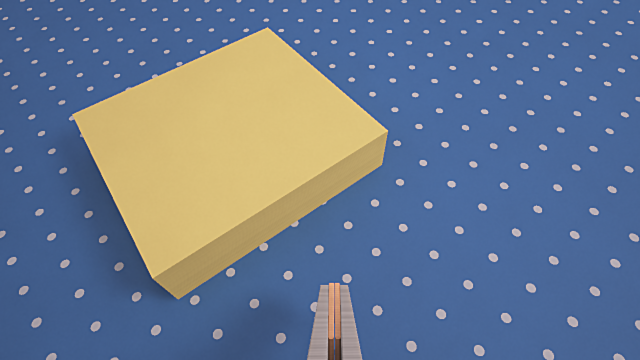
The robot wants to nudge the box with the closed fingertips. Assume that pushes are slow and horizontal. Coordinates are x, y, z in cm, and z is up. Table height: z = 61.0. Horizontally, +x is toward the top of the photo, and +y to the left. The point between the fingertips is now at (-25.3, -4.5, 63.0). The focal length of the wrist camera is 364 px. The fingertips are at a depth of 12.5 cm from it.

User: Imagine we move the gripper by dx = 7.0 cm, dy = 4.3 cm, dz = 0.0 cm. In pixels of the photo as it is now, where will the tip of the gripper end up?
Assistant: (236, 142)

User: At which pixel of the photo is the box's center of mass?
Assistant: (230, 140)

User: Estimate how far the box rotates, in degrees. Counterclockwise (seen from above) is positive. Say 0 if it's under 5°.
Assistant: 0

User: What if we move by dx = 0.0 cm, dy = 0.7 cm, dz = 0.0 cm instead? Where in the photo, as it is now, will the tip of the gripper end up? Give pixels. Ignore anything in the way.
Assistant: (313, 297)

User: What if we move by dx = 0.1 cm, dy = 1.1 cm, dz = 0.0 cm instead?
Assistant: (302, 295)

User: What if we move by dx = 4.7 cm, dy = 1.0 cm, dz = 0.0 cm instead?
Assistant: (308, 184)

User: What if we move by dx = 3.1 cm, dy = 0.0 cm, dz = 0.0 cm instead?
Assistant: (332, 217)
